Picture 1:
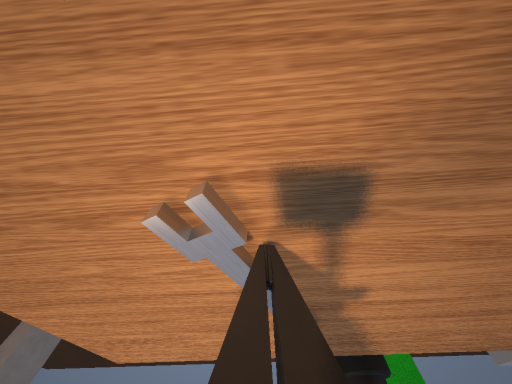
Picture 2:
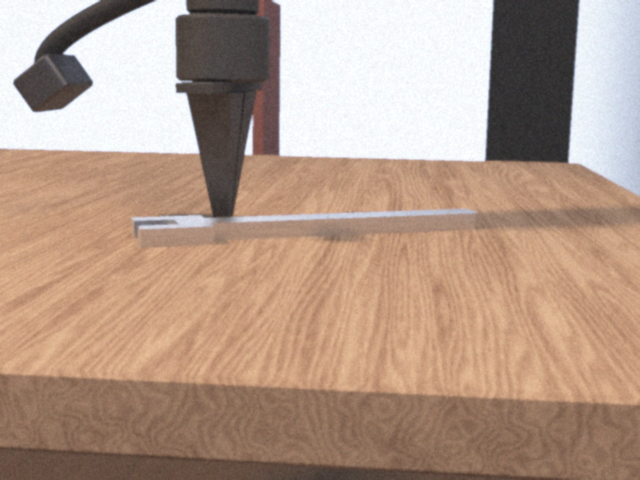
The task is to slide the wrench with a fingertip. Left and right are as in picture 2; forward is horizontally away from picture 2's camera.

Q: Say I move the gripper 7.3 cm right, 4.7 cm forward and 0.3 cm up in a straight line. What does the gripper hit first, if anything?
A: Nothing
